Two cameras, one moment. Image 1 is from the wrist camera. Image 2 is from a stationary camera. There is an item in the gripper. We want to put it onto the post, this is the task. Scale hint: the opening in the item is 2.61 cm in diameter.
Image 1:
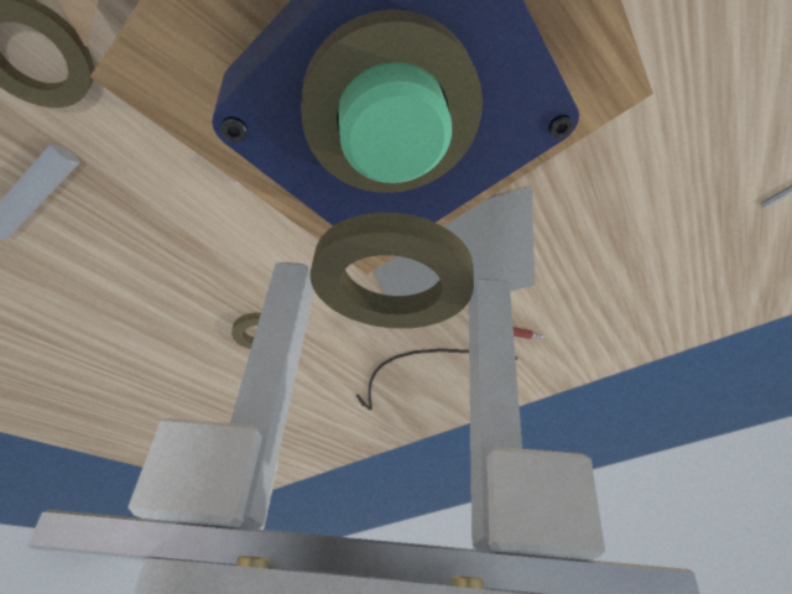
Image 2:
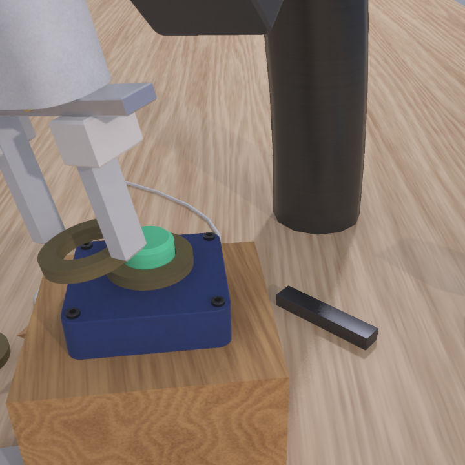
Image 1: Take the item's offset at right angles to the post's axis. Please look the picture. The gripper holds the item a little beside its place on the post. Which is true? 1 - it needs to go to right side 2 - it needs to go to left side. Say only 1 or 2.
1

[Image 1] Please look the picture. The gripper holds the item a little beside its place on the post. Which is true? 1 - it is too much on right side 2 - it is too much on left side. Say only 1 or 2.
2

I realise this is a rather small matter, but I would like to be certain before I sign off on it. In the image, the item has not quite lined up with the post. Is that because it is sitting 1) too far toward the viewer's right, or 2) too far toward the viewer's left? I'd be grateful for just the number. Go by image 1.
2

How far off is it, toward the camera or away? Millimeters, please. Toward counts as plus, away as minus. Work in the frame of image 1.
-31.8 mm

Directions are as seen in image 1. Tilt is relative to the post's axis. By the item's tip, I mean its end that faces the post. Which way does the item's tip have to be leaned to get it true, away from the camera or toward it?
Away

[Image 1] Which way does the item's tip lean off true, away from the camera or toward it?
Toward

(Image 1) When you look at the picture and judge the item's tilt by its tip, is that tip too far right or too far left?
The tip is too far right.
